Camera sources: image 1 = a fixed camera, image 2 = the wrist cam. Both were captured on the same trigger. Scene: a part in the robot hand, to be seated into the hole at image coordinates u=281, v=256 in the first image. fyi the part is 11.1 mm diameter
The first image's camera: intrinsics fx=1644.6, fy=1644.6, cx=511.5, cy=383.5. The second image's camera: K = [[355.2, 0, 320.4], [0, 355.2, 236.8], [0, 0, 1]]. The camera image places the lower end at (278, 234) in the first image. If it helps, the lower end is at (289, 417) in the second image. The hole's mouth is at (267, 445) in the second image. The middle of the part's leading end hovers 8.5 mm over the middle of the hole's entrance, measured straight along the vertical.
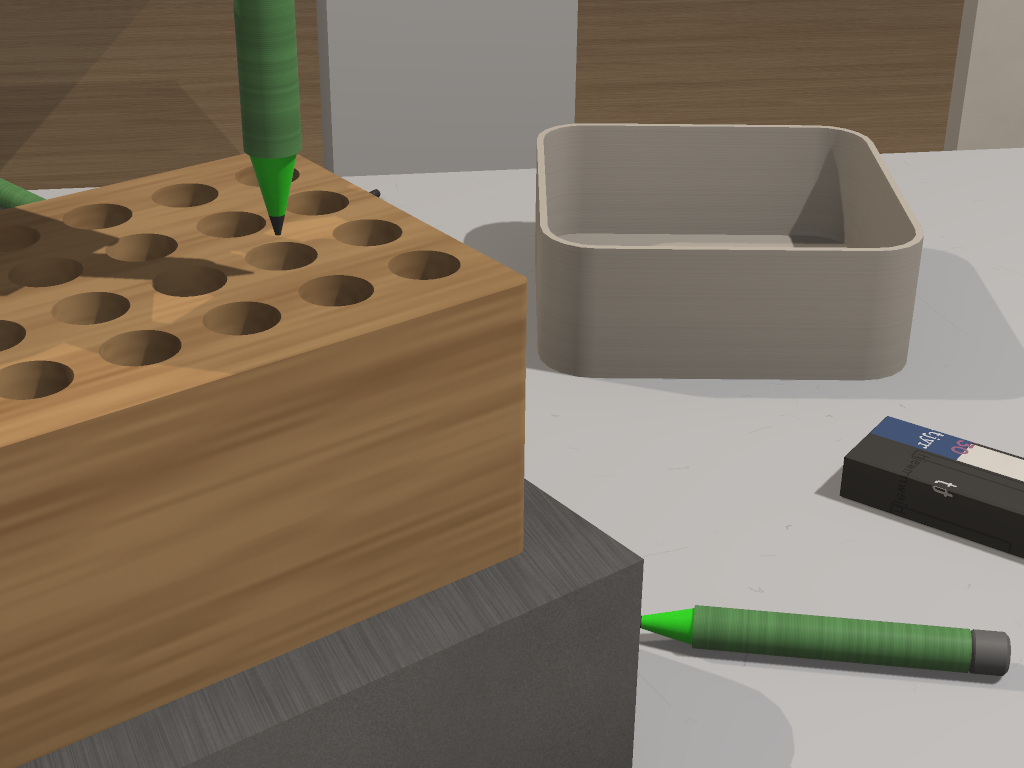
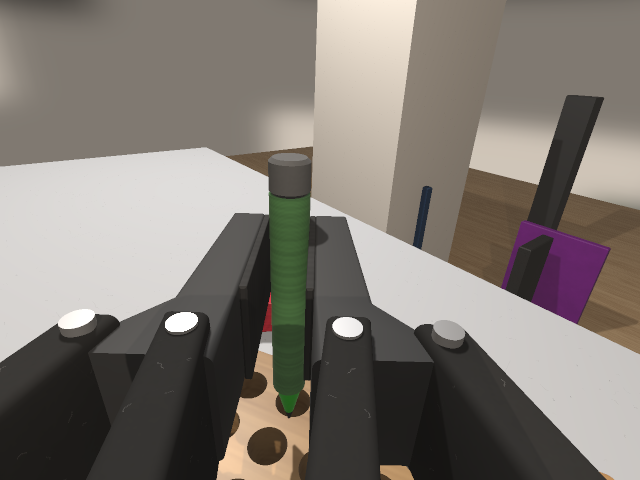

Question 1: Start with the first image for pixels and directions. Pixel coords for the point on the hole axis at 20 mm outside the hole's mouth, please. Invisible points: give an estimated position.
(275, 162)
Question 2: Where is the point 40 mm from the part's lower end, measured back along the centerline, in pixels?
(265, 33)
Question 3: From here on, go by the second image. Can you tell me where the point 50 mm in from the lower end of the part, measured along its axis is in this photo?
(289, 306)
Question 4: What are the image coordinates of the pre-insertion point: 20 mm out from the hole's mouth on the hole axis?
(266, 407)
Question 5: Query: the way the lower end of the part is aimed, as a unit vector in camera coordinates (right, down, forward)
[-0.04, 0.90, 0.43]
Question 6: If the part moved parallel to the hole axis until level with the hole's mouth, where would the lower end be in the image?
(288, 432)
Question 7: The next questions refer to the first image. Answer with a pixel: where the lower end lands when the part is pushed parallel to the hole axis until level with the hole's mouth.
(280, 274)
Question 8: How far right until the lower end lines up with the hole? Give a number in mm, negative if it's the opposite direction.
0.4
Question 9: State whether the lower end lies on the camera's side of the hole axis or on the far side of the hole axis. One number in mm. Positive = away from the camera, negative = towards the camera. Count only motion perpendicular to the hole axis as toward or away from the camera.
-9.1
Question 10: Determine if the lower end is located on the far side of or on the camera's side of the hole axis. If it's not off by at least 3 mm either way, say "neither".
Camera's side
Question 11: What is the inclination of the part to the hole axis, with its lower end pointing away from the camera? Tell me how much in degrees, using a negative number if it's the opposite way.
0
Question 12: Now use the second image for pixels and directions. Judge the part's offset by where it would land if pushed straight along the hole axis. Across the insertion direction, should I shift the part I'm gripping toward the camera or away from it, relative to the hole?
I should shift it toward the camera.
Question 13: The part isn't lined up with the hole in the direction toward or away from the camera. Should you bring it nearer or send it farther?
Nearer
